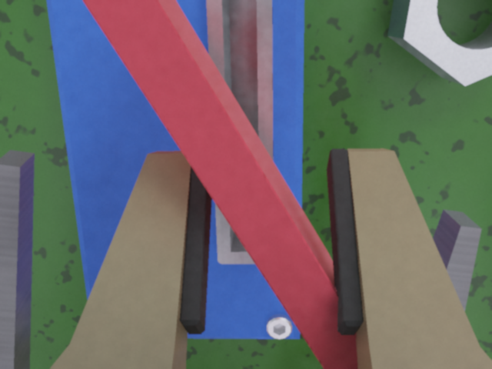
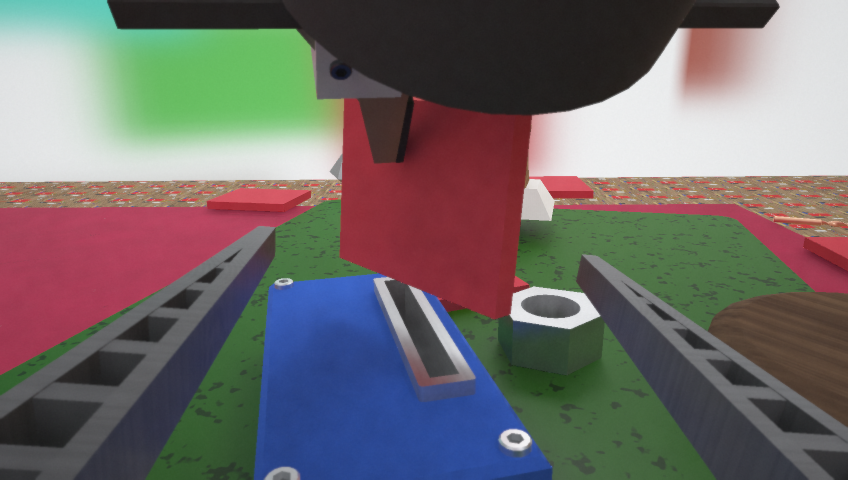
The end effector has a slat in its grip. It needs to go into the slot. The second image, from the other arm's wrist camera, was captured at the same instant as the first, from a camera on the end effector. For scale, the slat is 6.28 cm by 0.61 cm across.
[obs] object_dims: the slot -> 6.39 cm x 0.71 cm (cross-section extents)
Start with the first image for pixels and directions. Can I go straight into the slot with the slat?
Not yet. Tilt the slat's tail end 5° left and 3° down in the image, pivoting on its leading end. Turn it 30° clockwise, as seen from its tail end. Shift the slat 0.7 mm up in the image. Then push it straight in.
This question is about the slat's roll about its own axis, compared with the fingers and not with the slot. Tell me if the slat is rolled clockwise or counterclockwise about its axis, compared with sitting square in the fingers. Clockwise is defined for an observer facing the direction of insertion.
counterclockwise
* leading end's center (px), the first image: (238, 133)
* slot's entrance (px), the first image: (242, 119)
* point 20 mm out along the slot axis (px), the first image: (236, 140)
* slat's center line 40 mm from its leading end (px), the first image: (250, 190)
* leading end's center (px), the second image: (413, 282)
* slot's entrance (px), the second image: (414, 318)
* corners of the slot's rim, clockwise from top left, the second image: (383, 280), (404, 278), (459, 373), (429, 377)
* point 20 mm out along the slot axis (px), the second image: (413, 251)
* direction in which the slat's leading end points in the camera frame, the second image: [-0.06, 0.97, 0.24]
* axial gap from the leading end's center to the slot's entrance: 11.3 mm
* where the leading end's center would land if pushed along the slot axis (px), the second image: (414, 319)
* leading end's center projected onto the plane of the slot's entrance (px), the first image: (241, 122)
